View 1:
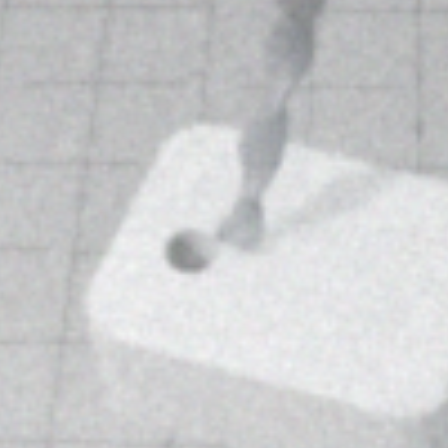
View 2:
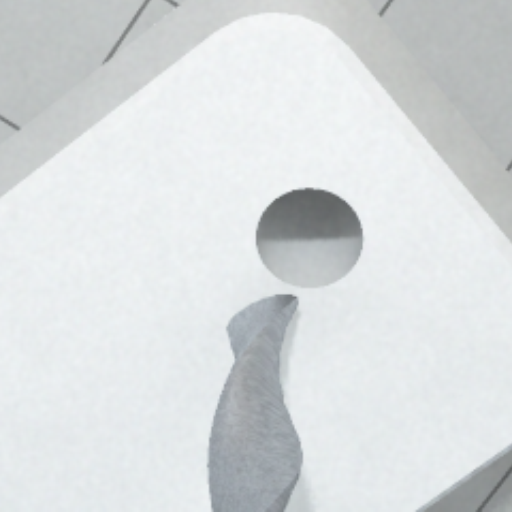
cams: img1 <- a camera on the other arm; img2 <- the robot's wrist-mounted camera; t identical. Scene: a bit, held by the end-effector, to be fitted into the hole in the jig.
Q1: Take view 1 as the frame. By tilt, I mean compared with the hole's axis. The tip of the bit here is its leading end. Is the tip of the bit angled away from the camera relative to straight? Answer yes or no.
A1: no
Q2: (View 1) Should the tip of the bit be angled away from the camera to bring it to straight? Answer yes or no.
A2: yes
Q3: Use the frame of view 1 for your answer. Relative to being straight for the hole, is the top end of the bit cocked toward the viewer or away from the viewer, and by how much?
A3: Away from the viewer, 8°
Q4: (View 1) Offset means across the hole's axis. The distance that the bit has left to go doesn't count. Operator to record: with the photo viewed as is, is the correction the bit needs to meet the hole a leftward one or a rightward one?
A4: Leftward
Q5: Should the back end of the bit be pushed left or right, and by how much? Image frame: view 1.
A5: Left, 15°
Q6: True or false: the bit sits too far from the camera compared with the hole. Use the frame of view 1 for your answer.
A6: False
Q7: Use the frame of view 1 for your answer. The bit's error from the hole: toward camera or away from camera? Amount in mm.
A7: Toward camera, 1.0 mm.
